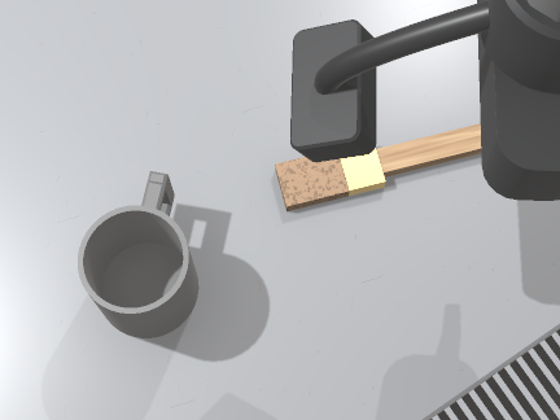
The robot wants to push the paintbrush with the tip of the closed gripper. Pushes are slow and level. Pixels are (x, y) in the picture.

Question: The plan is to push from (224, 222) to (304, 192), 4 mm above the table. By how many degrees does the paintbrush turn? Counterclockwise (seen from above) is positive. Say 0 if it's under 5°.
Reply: 0
